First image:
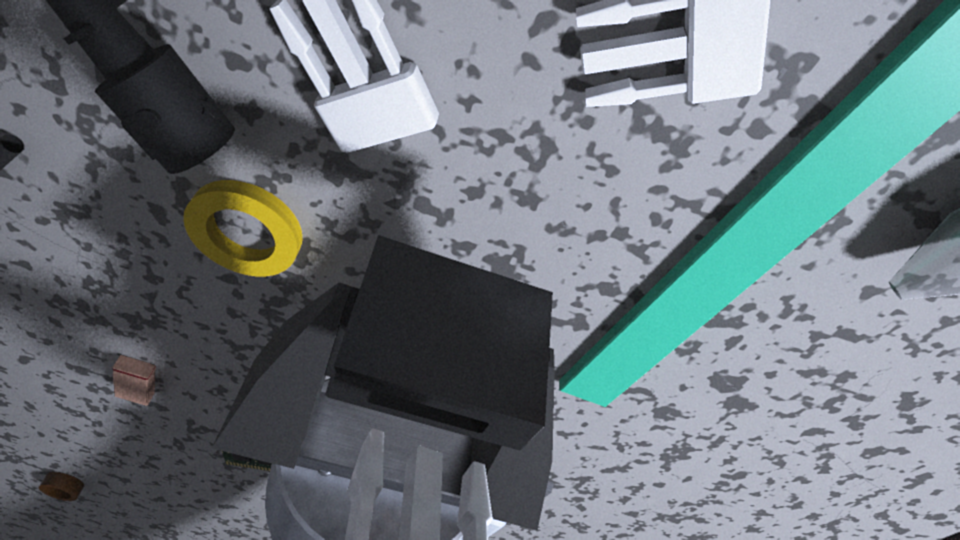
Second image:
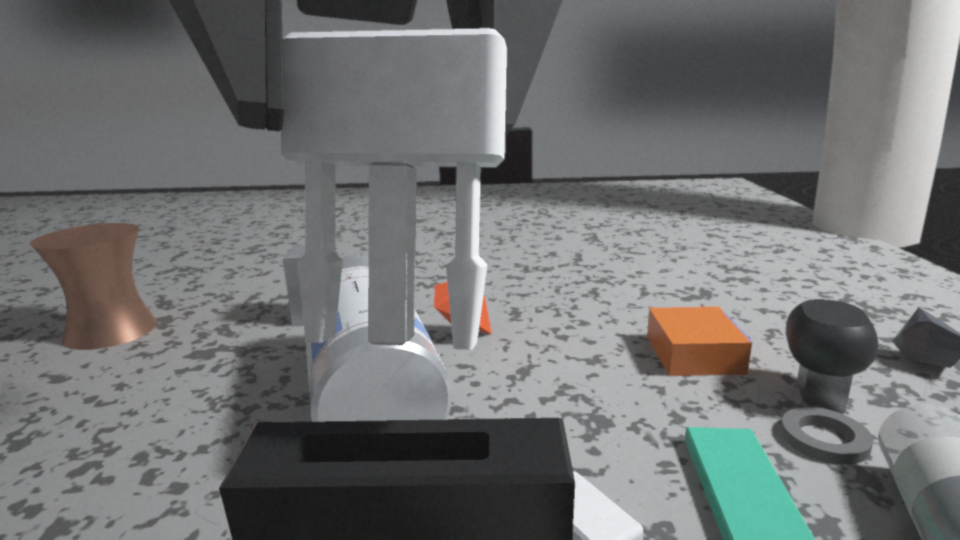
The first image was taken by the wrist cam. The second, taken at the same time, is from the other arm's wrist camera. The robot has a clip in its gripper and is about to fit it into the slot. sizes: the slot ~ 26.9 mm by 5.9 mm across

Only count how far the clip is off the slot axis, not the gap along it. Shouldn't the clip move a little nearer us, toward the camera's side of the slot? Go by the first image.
No

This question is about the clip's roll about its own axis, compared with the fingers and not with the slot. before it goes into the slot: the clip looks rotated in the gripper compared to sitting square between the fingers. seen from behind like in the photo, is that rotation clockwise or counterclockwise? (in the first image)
clockwise

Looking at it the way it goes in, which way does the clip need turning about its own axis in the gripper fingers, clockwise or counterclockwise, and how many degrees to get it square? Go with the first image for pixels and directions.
28° counterclockwise

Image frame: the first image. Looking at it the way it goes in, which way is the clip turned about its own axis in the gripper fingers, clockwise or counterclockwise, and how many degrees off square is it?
28° clockwise

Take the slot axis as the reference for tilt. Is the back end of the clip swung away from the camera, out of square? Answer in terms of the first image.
No

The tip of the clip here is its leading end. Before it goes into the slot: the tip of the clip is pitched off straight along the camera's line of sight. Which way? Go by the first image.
Away from the lens

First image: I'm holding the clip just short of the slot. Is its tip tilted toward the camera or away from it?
Away from the camera.

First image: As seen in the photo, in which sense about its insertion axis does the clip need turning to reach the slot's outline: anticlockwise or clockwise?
anticlockwise

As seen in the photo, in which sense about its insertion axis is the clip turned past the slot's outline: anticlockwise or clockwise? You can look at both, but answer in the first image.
clockwise

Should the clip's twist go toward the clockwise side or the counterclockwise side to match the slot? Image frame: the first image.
counterclockwise

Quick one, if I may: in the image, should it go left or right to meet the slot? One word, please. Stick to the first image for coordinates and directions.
left

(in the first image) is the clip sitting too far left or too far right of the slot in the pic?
too far right

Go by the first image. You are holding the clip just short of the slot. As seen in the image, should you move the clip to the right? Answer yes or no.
No

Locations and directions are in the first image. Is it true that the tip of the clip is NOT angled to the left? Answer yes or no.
no

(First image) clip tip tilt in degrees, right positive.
-6
